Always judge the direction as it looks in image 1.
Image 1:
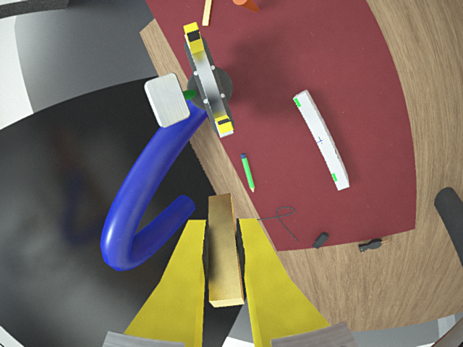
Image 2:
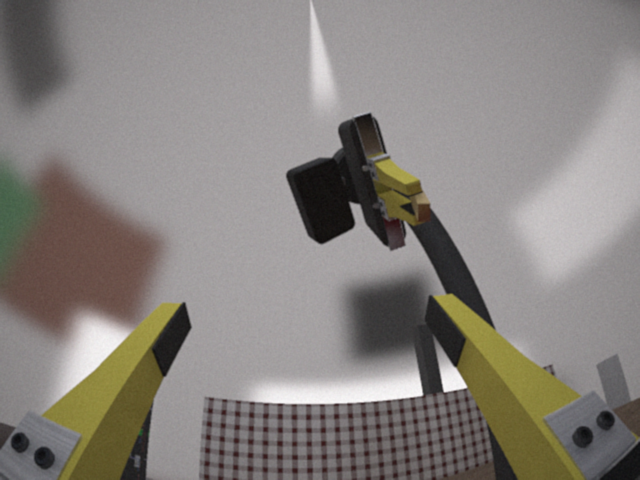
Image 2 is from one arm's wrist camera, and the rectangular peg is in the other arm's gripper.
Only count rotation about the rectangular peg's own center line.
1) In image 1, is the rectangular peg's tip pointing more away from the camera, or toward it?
away
